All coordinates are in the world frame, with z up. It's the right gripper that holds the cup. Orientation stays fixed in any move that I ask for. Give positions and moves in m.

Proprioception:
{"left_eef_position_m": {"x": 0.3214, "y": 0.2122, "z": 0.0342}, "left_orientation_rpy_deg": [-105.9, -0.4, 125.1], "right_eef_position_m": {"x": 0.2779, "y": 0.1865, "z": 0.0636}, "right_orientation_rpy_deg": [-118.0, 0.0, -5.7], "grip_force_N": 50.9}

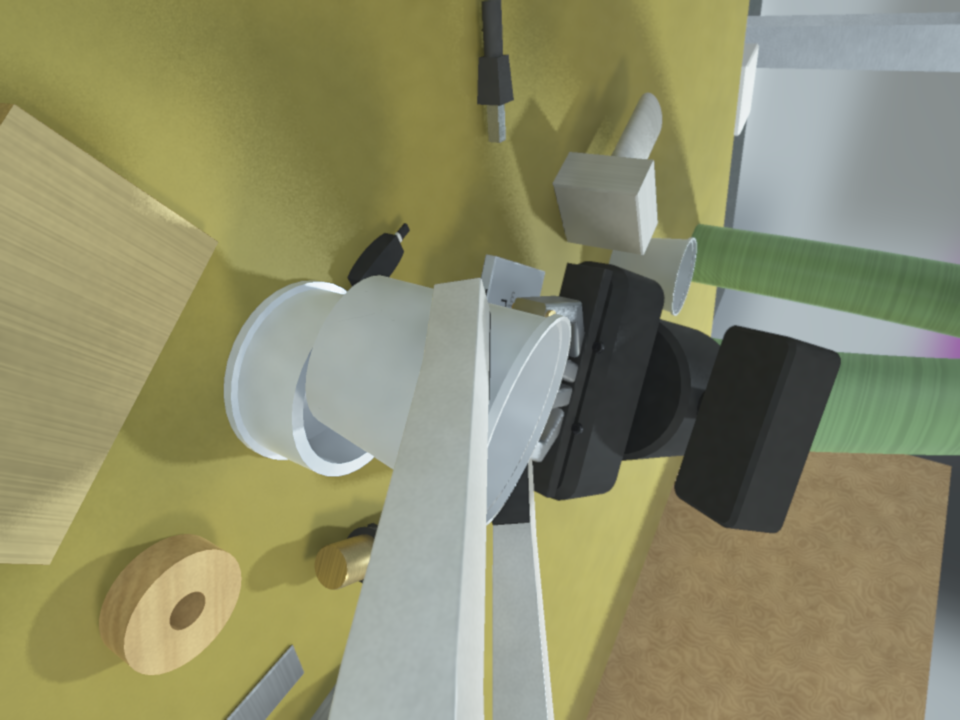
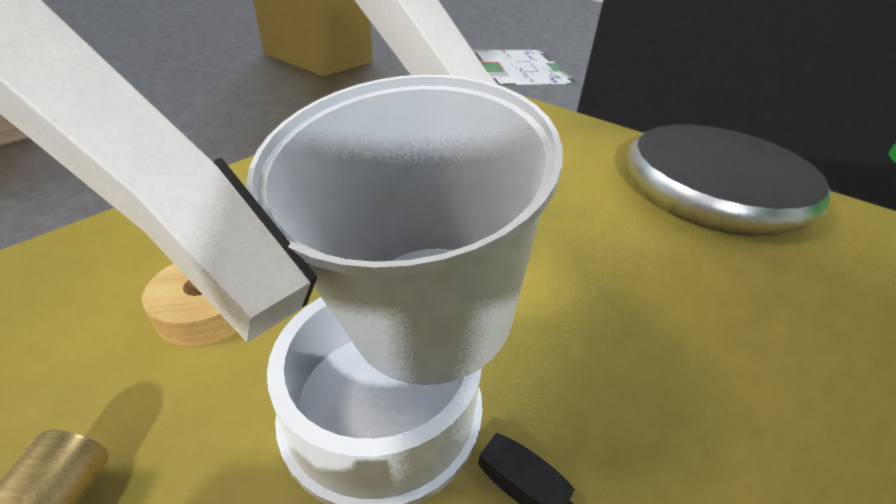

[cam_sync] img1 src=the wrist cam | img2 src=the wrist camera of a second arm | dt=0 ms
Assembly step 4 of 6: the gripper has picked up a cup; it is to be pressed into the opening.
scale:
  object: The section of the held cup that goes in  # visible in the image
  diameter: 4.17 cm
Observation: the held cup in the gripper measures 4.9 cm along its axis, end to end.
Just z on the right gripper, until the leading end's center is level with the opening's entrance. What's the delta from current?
{"x": 0.0000, "y": 0.0000, "z": -0.0050}
